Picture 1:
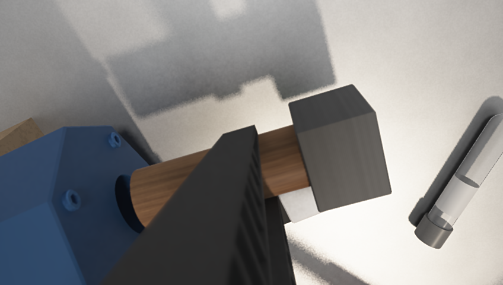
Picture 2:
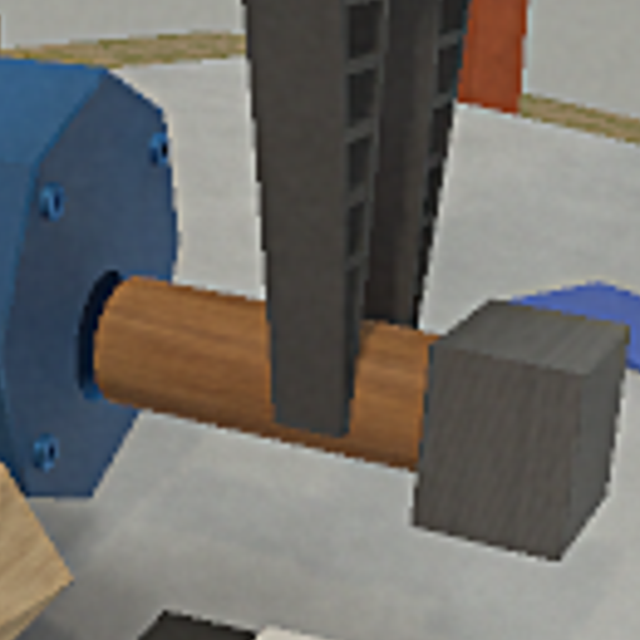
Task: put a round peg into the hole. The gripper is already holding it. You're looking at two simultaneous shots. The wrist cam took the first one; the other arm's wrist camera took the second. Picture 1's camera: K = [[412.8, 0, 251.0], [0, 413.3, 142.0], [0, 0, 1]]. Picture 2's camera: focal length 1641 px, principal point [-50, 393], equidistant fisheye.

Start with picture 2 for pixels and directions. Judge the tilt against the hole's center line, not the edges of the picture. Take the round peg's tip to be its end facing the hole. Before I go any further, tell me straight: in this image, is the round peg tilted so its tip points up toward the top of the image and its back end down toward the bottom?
Yes

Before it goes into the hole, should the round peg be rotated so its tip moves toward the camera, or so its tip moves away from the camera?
It should be rotated so its tip moves toward the camera.

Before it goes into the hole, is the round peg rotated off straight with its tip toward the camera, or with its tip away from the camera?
It's rotated with its tip away from the camera.

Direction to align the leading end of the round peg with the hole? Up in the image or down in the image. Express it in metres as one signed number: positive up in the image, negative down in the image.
0.0000

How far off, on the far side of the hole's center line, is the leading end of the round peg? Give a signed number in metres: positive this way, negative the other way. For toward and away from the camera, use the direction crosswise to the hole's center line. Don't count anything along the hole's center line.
0.0000
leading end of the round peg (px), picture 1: [145, 199]
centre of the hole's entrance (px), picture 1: [134, 203]
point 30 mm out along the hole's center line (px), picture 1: [208, 172]
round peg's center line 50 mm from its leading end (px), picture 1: [278, 161]
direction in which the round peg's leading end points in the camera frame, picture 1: [-0.95, 0.27, 0.12]
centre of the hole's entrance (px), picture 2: [102, 335]
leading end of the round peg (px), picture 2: [127, 340]
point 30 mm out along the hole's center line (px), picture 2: [269, 365]
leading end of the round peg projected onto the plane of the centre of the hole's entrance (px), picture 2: [102, 335]
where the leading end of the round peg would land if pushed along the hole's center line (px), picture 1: [134, 203]
